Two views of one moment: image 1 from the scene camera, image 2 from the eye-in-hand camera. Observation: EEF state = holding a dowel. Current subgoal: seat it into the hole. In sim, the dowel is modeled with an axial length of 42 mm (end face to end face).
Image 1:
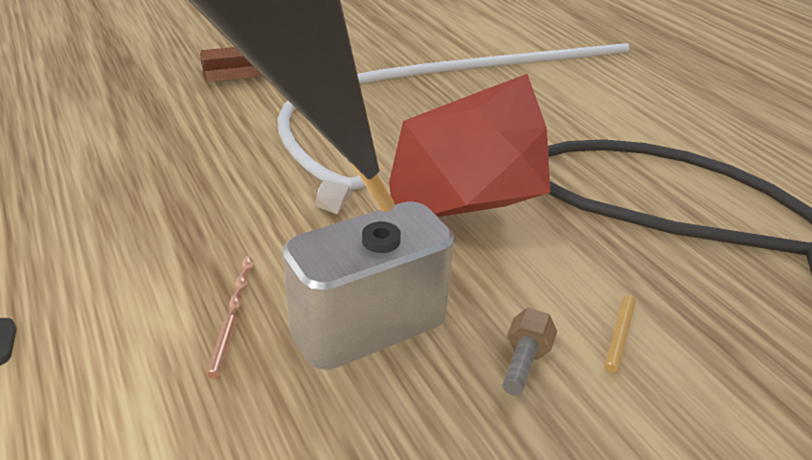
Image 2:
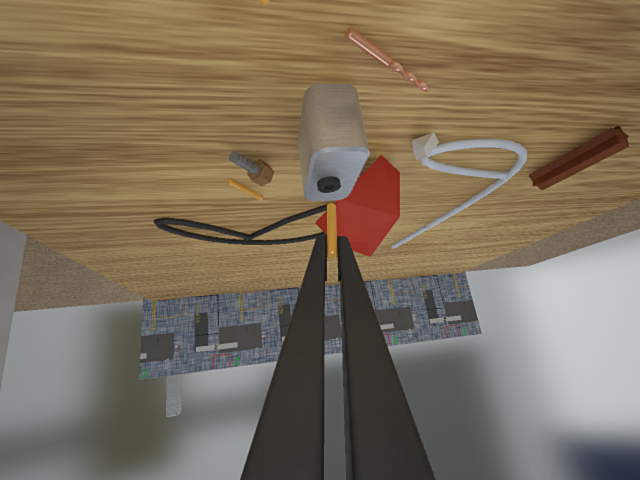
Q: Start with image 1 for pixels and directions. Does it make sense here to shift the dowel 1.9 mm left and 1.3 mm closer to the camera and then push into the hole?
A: No. Tilt the dowel's tail end 18.1° right and 24.6° farther from the camera, pivoting on its tip. Then make that move, and slide it straight in.
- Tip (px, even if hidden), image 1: [387, 206]
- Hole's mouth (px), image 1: [381, 233]
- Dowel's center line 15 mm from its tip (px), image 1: [374, 185]
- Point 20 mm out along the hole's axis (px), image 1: [382, 188]
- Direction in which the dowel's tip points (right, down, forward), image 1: [0.27, 0.45, 0.85]
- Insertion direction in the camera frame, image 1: [-0.04, 0.79, 0.61]
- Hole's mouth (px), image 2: [329, 187]
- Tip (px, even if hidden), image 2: [331, 206]
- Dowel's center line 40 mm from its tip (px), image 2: [332, 253]
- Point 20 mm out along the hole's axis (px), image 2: [333, 217]
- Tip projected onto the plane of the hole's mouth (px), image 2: [328, 189]
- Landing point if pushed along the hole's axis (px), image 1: [386, 231]
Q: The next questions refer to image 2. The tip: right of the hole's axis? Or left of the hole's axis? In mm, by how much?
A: Left, 0.4 mm
